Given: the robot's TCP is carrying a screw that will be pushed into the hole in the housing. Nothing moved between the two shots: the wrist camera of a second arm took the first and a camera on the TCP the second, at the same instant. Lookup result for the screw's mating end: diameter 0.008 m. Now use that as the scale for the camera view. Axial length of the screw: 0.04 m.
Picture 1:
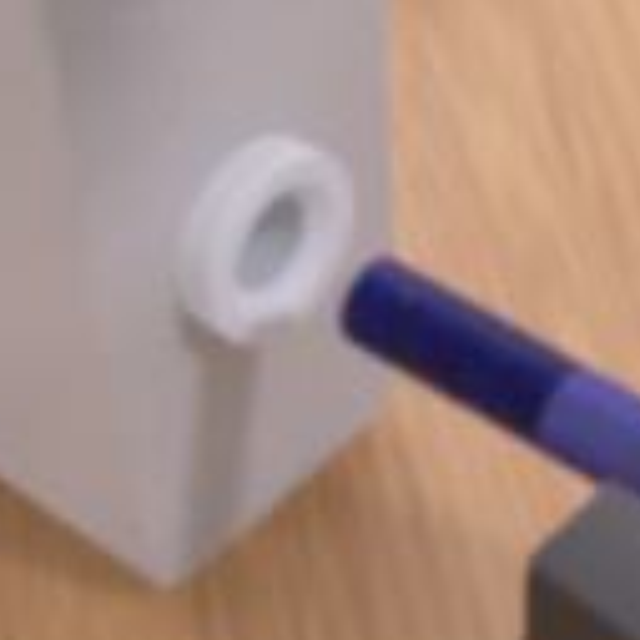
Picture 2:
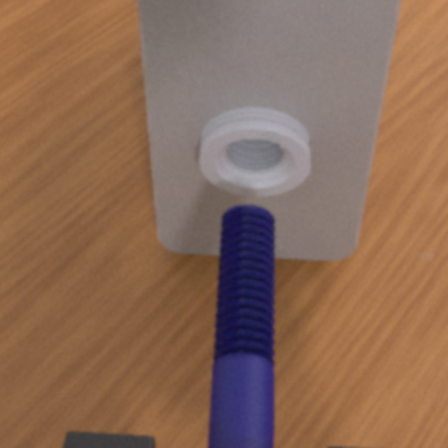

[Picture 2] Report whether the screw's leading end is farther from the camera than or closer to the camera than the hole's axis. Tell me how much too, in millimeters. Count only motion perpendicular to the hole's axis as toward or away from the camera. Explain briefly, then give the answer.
Picture 2: tip at (248, 218), hole at (254, 164)
Picture 1: tip at (367, 298), hole at (285, 252)
Let g be the gap along the axis, d the offset away from picture 2's camera, and s the offset to the right in picture 2
s ≈ -0.7 mm
In picture 2 it looks 7.5 mm out along the axis: 0.82 g + 0.57 d = 7.5
In picture 1 it looks -0.1 mm across the axis (down is positive): 0.62 d - 0.78 s = -0.1
Solving: g = 9.9 mm, d = -1.0 mm
Answer: Closer, 1.0 mm
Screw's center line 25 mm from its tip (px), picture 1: (615, 439)
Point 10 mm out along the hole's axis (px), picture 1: (375, 303)
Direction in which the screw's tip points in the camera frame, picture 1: [-0.78, -0.50, 0.38]
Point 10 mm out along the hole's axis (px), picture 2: (253, 224)
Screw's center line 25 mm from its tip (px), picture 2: (242, 411)
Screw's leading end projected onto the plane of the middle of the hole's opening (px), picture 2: (250, 159)
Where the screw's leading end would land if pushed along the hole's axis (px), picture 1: (278, 247)
